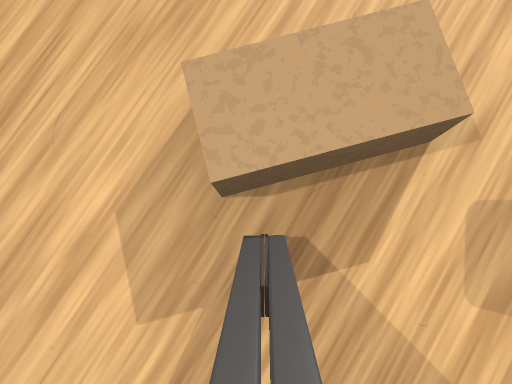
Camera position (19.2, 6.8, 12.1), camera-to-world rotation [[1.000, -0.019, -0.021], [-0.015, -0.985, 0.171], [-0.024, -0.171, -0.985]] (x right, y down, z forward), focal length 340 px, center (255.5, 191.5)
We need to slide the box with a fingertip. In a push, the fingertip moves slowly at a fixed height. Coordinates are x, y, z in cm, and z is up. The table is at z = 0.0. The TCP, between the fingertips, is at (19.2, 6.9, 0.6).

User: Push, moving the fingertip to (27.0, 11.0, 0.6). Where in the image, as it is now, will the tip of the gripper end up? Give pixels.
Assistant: (485, 125)

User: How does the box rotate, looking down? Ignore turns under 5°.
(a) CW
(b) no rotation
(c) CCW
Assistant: b

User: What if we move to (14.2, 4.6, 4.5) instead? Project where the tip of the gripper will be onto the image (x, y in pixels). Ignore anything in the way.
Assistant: (29, 360)

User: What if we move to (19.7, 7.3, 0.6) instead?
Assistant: (277, 235)
